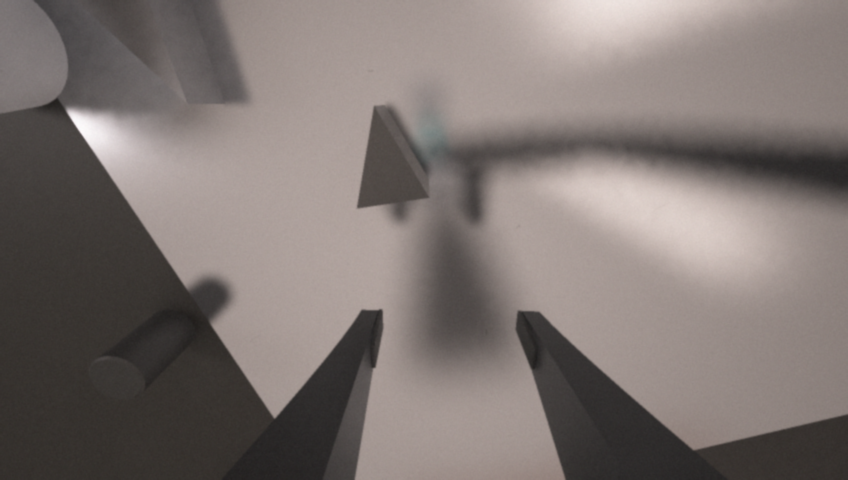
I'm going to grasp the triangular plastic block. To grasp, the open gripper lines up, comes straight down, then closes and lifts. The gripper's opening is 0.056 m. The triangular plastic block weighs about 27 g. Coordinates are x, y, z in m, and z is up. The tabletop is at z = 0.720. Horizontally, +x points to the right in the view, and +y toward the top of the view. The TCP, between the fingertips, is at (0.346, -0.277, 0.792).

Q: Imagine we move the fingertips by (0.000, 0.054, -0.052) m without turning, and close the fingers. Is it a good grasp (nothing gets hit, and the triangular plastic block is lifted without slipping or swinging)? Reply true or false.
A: false

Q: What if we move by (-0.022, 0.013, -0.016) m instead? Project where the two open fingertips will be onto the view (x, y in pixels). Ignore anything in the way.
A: (338, 275) and (462, 276)

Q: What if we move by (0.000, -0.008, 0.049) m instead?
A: (365, 432) and (552, 434)
